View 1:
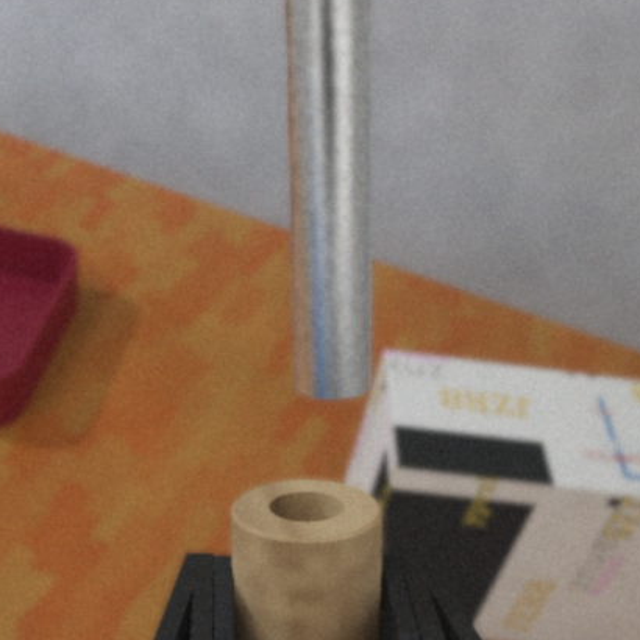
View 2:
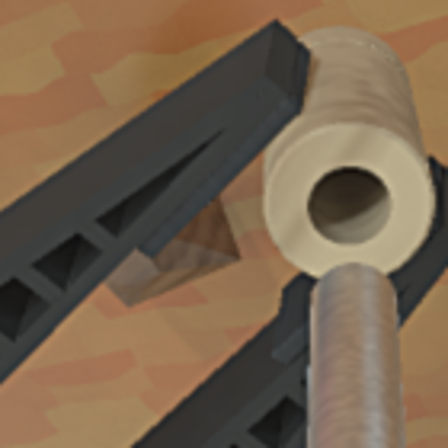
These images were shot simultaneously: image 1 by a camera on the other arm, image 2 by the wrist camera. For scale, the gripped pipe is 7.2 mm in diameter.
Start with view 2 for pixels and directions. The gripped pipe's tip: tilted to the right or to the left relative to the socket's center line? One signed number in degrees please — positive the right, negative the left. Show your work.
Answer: Tip at [353, 301]
20 mm back along its center line: [356, 409]
If it were straight, that would be at [365, 408]
The difference has a component of 8.8 px to the left
At about 13.19 px/mm, that's 8.8 / 13.19 = 0.7 mm
Its back end leans asin(0.7 / 20) = 2° that way, so its tip points to the right
So: 2
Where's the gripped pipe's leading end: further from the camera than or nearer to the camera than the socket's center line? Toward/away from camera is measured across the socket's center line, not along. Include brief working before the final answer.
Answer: View 2: tip at [353, 301], socket at [349, 206]
View 1: tip at [332, 387], socket at [306, 506]
Let g be the gap along the axis, d the offset away from view 2's camera, and s the offset to the right in view 2
s ≈ -0.5 mm
In view 2 it looks 8.1 mm out along the axis: 0.36 g + 0.93 d = 8.1
In view 1 it looks 11.3 mm out along the axis: 0.92 g - 0.24 d + 0.32 s = 11.3
Solving: g = 13.4 mm, d = 3.5 mm
So: Further
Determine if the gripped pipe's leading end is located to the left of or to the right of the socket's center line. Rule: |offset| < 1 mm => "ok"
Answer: ok
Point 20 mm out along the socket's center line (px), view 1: [306, 313]
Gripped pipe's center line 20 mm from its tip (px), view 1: [329, 170]
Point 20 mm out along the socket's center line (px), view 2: [359, 295]
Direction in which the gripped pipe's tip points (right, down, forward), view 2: [0.03, -0.46, 0.89]
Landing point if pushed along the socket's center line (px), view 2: [347, 242]
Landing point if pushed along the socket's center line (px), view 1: [331, 516]
